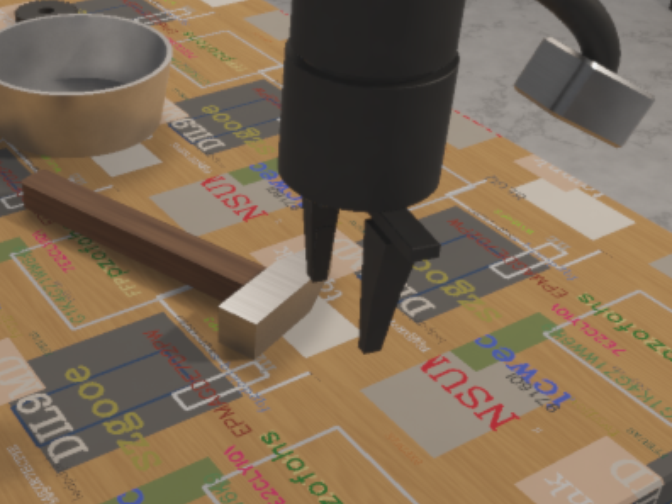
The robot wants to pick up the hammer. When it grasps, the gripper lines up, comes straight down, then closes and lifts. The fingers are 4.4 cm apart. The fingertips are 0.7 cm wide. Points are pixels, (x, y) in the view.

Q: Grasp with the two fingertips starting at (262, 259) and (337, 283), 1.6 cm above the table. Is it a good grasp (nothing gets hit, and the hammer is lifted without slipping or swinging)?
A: Yes
